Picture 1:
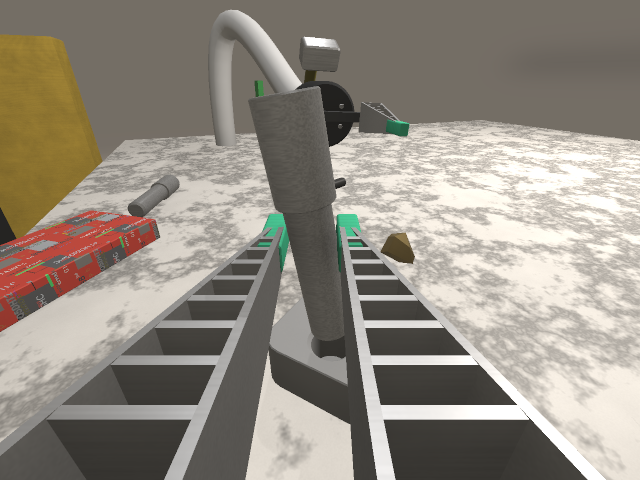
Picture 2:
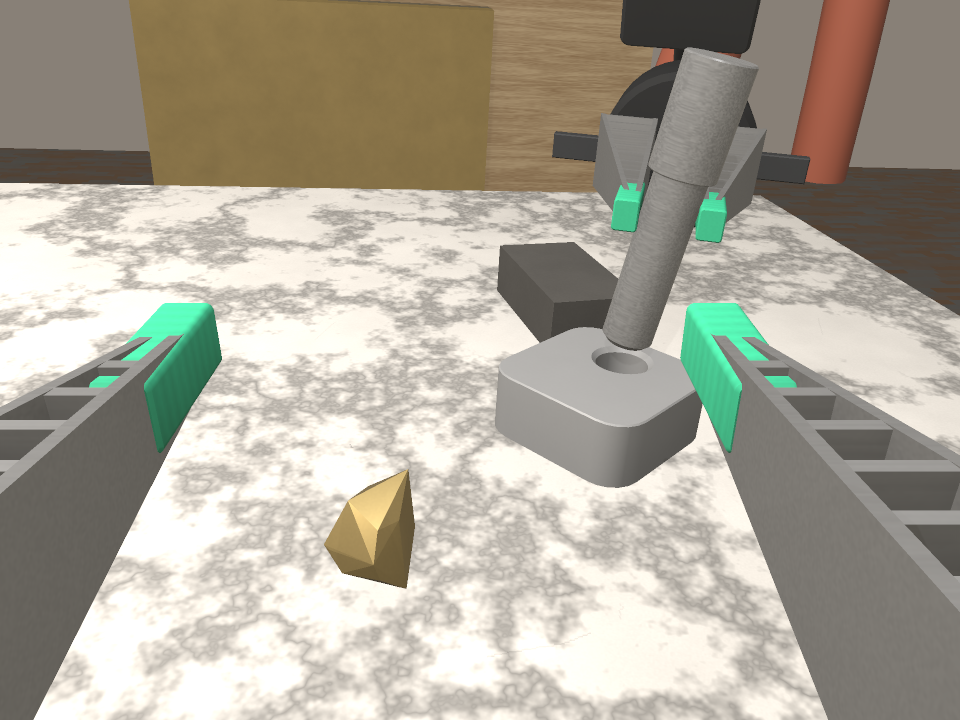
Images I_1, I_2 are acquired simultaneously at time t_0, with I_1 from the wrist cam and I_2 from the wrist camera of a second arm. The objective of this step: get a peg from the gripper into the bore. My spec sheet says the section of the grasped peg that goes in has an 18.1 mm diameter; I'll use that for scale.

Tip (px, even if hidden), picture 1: (331, 328)
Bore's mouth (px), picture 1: (331, 341)
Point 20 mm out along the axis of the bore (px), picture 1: (331, 307)
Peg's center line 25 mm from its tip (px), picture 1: (322, 283)
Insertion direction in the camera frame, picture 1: [0.00, 0.89, 0.45]
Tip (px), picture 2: (625, 340)
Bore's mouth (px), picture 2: (622, 359)
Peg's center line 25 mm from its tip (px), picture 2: (647, 277)
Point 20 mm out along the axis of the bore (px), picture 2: (630, 308)
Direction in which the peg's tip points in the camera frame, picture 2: [-0.20, 0.85, 0.48]
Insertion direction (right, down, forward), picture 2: [-0.05, 0.89, 0.45]
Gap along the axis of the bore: 8 mm
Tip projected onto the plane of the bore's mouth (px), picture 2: (622, 359)
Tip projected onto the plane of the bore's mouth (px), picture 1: (331, 341)
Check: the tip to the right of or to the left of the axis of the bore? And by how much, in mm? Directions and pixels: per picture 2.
0 mm
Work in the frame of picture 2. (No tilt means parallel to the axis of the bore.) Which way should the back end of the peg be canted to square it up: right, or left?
It should be canted left.
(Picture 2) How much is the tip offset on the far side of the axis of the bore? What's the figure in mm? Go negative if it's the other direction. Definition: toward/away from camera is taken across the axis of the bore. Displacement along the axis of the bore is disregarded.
0
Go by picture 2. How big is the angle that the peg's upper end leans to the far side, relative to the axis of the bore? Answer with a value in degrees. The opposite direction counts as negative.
0
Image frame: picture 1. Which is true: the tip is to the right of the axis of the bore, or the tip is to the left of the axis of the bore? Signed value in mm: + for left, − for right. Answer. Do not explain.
0
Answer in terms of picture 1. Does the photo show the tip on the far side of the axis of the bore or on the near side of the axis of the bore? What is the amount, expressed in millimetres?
0 mm
